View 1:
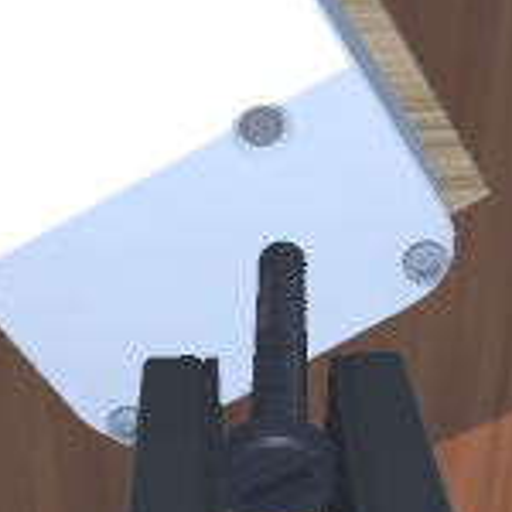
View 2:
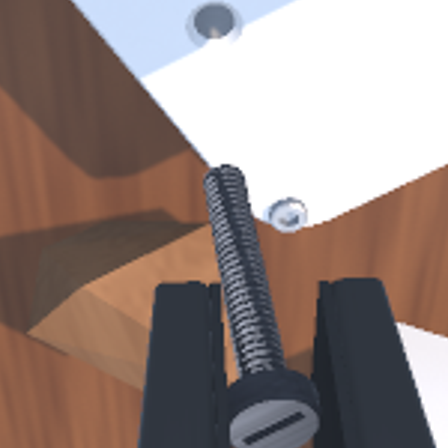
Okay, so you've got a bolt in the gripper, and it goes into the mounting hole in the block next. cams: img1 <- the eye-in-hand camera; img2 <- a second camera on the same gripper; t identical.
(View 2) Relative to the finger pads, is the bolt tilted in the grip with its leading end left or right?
left
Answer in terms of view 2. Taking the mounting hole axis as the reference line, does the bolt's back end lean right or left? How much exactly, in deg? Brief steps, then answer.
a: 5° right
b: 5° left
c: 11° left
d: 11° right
Leading end at (223,179)
30 mm back along its center line: (263,378)
If it were straight, that would be at (236,379)
The difference has a component of 27.5 px right
At about 10.25 px/mm, that's 27.5 / 10.25 = 2.7 mm
Its back end leans asin(2.7 / 30) = 5° that way, so its leading end points left
=> a
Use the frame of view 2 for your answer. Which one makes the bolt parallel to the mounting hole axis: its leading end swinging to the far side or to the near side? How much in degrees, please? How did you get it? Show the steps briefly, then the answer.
Leading end at (223,179)
30 mm back along its center line: (263,378)
If it were straight, that would be at (236,379)
The difference has a component of 1.2 px to the far side
At about 6.62 px/mm, that's 1.2 / 6.62 = 0.2 mm
Its back end leans asin(0.2 / 30) = 0° that way
=> 0°
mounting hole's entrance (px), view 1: (262,130)
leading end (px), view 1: (282,260)
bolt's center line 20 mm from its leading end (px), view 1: (279,371)
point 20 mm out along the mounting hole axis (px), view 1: (274,208)
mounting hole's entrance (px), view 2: (214,26)
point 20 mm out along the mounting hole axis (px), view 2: (220,119)
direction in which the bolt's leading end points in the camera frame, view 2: [-0.12, -0.73, 0.67]
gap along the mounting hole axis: 31.3 mm
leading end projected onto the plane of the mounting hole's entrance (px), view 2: (214,26)
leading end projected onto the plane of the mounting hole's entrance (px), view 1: (262,130)
